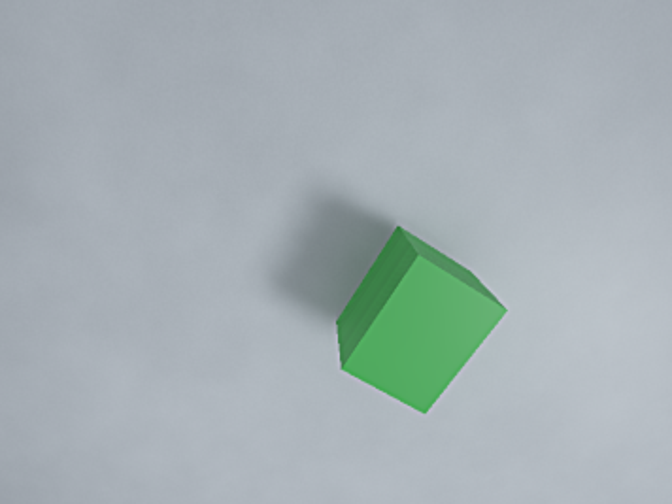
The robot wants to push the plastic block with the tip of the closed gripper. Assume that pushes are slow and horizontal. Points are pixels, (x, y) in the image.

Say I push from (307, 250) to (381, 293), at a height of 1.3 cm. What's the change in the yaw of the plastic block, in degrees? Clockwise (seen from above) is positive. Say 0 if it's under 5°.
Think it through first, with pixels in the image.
In the image, it goes mostly right.
The center of mass is at (411, 316). Projected to the push's height, it's at (407, 308).
The push's line passes through the center of mass.
Pushing right, through the center of mass, slides it with almost no turn.
Answer: 0
